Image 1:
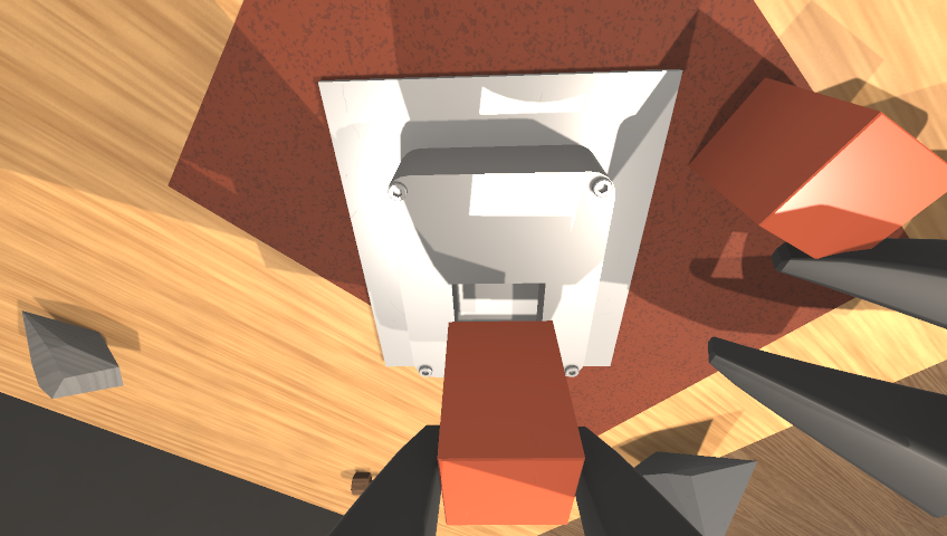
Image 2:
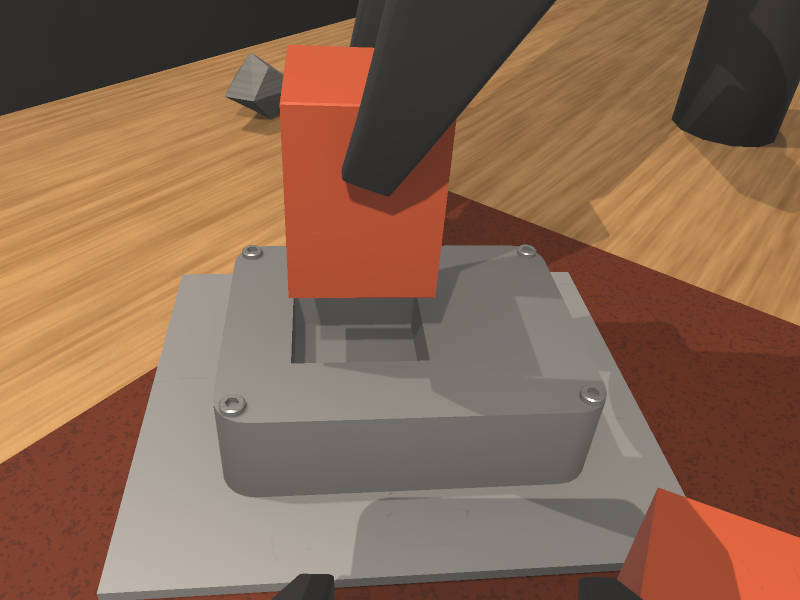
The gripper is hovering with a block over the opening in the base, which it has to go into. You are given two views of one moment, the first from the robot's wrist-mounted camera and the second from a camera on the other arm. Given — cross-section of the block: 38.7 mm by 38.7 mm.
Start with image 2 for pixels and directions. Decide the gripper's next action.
It's lined up and straight, so guide it straight in.
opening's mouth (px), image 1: (498, 318)
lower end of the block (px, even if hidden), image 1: (499, 356)
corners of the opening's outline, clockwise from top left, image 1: (451, 284), (545, 283), (539, 349), (456, 349)
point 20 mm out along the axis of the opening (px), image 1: (499, 352)
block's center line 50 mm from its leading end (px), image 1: (508, 484)
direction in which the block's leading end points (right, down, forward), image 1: [0.00, -0.57, 0.82]
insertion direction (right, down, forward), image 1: [0.03, -0.57, 0.82]
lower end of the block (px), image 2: (359, 257)
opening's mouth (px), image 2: (357, 318)
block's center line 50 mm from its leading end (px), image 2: (365, 86)
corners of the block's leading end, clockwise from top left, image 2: (295, 222), (418, 223), (433, 297), (290, 298)
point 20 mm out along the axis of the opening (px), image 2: (359, 264)
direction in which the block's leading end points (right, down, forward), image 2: [-0.06, 0.79, 0.61]
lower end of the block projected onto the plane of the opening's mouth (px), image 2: (357, 318)
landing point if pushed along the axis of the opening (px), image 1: (498, 318)
